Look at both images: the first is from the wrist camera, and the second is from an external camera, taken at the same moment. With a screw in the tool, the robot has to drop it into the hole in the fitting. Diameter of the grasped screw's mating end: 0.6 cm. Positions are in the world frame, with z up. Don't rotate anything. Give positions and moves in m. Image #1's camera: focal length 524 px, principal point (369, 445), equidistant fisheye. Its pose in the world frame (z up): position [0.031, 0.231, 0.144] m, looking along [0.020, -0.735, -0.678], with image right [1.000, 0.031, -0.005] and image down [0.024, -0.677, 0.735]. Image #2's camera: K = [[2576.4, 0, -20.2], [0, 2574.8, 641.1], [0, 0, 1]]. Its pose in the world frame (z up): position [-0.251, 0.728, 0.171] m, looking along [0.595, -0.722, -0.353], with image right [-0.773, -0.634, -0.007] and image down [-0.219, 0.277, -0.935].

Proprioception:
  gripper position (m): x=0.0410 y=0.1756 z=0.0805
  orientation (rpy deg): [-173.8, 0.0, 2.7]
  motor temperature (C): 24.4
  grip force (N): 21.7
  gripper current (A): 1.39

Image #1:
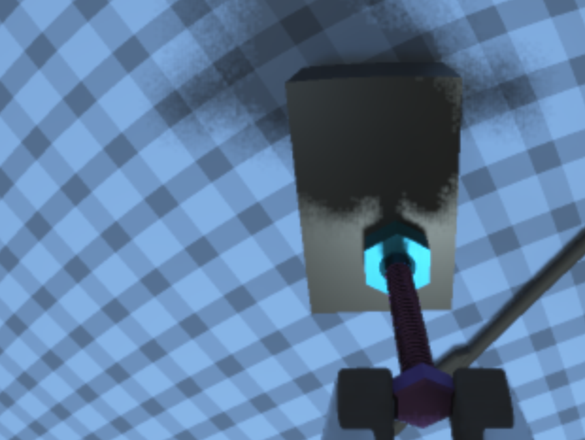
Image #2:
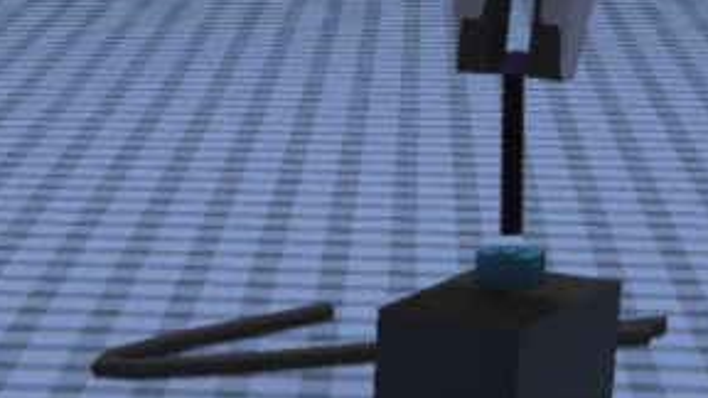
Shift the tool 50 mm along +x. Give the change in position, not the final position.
x=0.0500 y=0.0000 z=0.0000
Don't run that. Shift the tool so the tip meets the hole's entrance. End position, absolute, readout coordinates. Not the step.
x=0.0410 y=0.1749 z=0.0762
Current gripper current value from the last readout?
1.39 A
